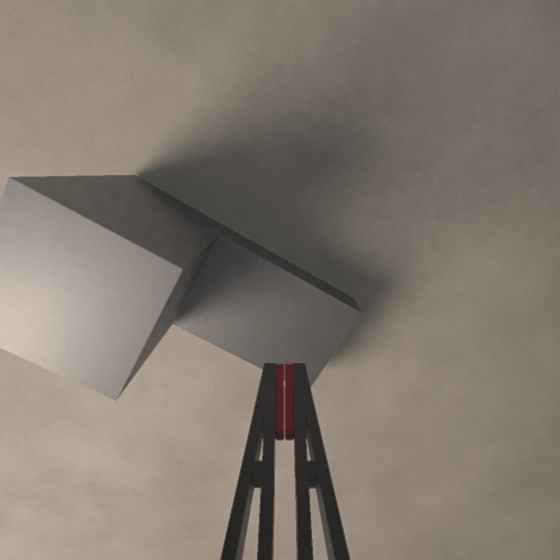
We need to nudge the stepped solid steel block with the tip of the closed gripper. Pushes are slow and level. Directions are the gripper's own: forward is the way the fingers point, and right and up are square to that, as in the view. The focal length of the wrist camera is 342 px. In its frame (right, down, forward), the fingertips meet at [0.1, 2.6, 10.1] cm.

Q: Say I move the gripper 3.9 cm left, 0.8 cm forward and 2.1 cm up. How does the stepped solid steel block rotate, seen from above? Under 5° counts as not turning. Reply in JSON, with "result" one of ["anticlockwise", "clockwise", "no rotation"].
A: {"result": "no rotation"}

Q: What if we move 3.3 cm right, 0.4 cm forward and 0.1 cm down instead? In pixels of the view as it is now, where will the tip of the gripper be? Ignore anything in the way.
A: [393, 359]

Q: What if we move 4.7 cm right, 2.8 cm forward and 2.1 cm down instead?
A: [403, 344]

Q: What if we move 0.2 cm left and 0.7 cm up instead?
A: [276, 352]

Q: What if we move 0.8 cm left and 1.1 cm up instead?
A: [254, 341]

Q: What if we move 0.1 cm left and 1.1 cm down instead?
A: [282, 390]

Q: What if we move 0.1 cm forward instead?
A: [284, 364]

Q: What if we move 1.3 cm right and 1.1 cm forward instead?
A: [324, 340]

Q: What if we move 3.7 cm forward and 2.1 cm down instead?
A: [284, 327]
